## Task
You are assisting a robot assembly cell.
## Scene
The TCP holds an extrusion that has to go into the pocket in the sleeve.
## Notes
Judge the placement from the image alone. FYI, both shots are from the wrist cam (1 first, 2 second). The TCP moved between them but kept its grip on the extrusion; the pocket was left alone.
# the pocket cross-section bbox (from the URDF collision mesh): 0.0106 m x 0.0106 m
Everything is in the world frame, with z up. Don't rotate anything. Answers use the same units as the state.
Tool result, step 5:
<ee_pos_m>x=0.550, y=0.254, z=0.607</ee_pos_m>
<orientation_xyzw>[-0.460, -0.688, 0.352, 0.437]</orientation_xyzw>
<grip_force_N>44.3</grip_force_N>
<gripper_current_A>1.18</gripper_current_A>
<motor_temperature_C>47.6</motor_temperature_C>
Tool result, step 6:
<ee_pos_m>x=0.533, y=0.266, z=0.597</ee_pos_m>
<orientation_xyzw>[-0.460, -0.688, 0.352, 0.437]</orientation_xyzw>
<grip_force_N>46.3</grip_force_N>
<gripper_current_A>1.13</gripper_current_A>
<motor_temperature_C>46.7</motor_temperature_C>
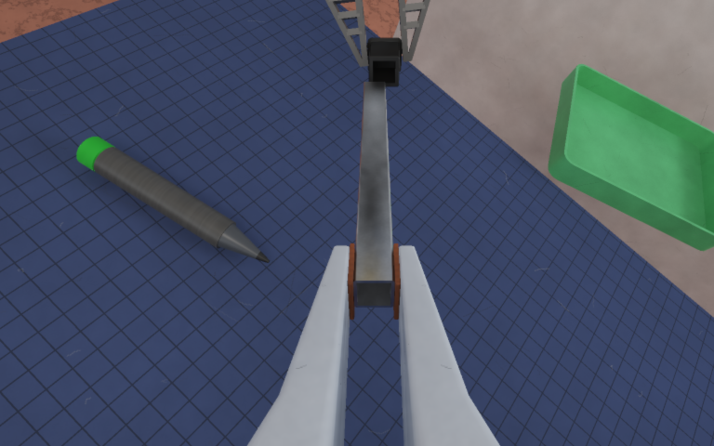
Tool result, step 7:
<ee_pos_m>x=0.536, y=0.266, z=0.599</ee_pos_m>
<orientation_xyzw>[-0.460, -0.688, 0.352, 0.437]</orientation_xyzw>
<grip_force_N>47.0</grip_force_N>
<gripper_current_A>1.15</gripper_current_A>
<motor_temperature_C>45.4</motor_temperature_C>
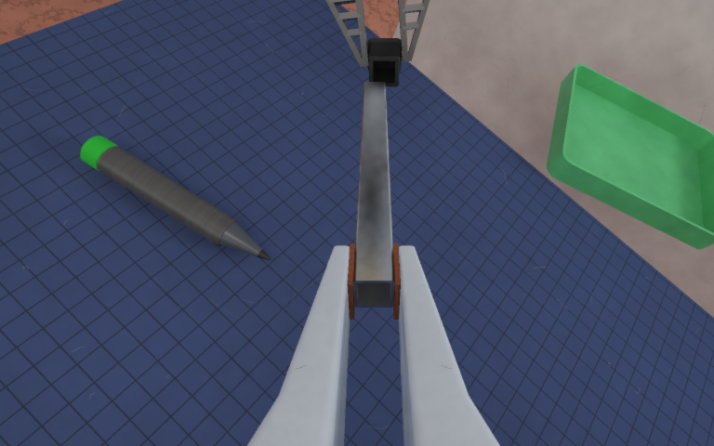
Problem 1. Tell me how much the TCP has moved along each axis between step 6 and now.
x=0.003, y=0.000, z=0.002
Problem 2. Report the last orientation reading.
[-0.460, -0.688, 0.352, 0.437]
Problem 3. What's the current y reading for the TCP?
0.266
